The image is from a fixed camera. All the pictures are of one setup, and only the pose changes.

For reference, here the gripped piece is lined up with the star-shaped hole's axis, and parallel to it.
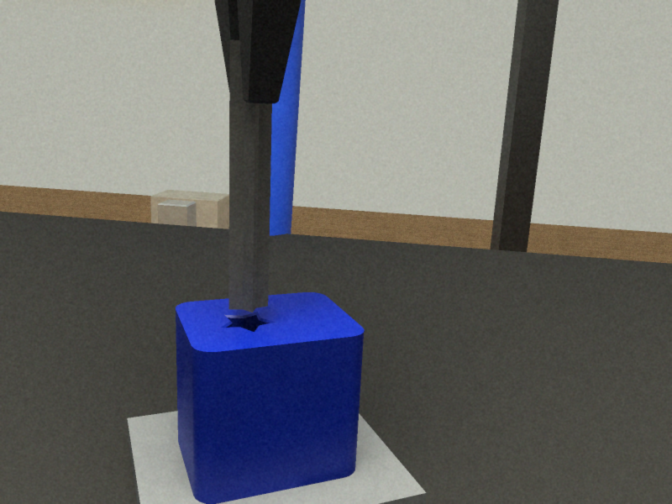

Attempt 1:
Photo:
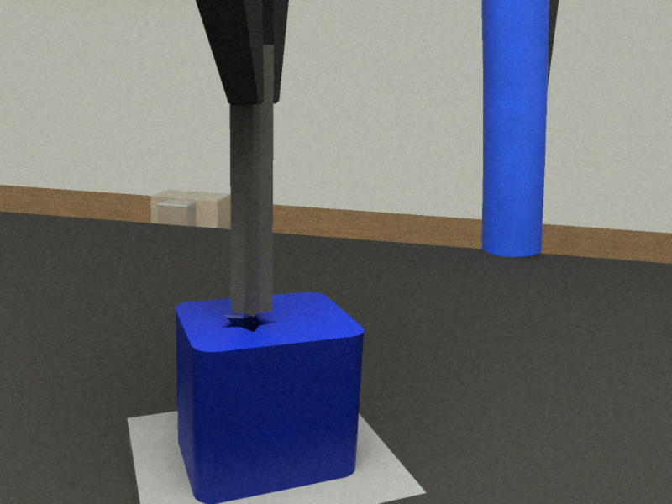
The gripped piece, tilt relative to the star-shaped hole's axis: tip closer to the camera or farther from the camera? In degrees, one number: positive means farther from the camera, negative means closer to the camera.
-3
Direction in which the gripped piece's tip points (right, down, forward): [-0.03, 0.98, 0.21]

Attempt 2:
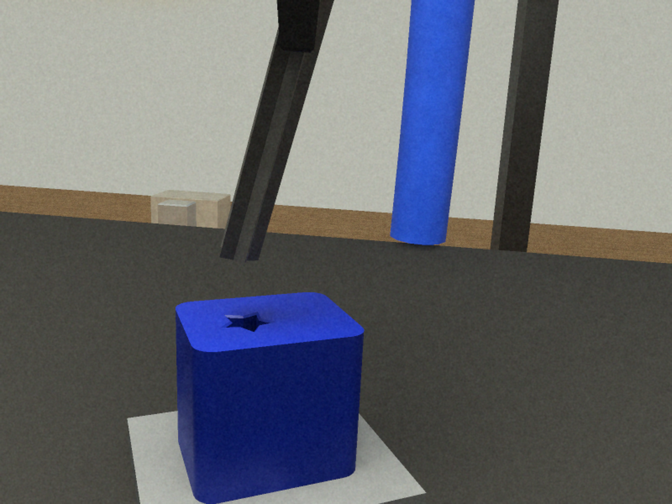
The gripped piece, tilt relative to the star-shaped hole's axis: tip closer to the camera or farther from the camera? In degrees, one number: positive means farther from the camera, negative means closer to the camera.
11
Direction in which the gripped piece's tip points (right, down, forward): [-0.30, 0.88, 0.38]

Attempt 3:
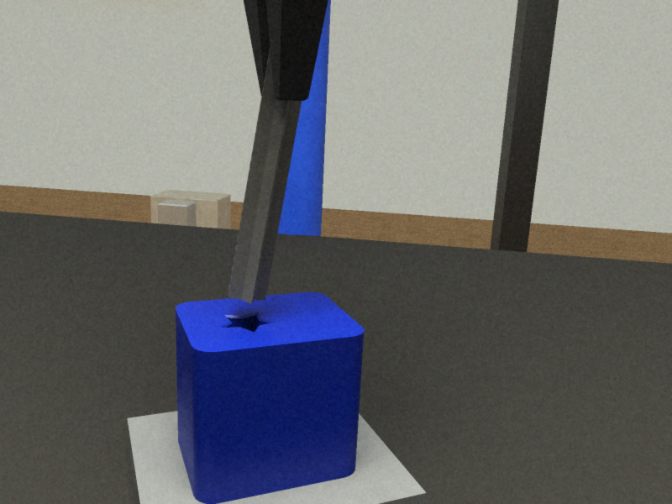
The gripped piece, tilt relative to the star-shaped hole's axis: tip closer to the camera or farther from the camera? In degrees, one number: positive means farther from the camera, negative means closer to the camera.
-2
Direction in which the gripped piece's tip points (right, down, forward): [-0.19, 0.96, 0.19]

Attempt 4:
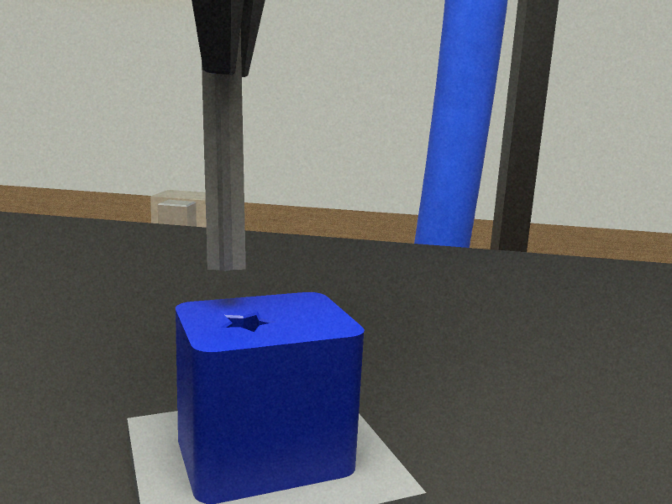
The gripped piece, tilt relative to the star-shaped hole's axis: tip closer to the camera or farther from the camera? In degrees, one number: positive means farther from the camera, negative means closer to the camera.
-9
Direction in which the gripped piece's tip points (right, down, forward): [0.01, 0.99, 0.11]

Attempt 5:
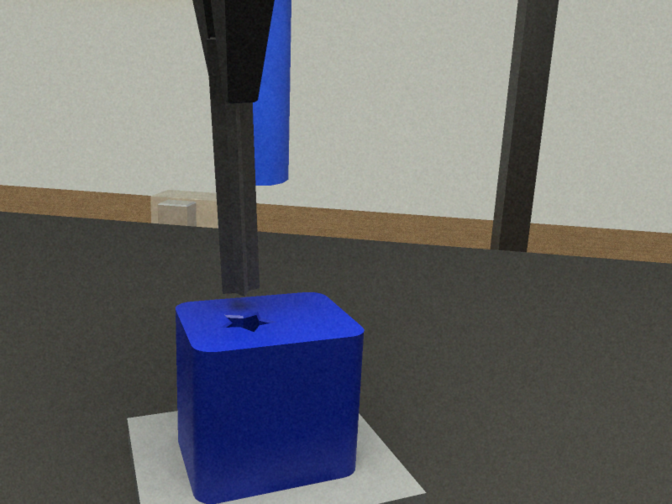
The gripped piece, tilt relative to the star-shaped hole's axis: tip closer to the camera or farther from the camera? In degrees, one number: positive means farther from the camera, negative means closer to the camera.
8
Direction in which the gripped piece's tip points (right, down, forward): [-0.01, 0.92, 0.39]

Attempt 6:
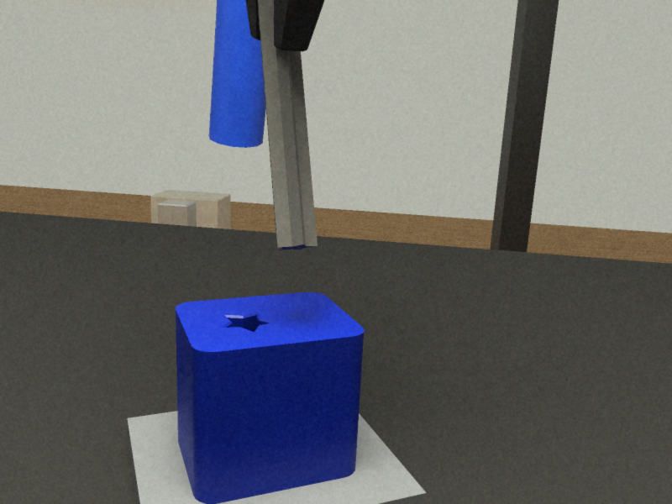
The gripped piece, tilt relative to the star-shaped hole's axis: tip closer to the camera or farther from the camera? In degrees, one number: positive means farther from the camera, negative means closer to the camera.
-21
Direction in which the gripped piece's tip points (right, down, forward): [0.09, 0.99, -0.10]
